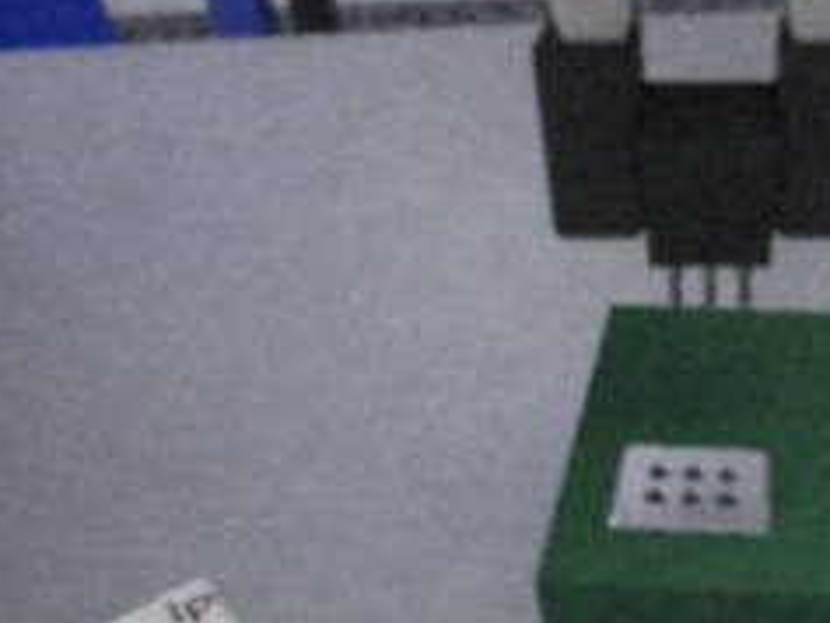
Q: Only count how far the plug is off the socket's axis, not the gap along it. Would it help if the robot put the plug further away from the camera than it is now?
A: No

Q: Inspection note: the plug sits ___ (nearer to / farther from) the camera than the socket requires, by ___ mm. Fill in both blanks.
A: Farther from, 15.3 mm

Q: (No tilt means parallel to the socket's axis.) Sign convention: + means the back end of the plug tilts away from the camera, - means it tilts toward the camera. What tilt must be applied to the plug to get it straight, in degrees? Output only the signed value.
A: +18.4

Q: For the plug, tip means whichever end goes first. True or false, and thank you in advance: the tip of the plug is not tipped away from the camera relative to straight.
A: False

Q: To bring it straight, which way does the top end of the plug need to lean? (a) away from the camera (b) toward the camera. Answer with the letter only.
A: a

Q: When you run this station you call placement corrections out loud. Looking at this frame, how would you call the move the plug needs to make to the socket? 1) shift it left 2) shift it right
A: 1

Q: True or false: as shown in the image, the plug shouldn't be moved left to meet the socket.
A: False
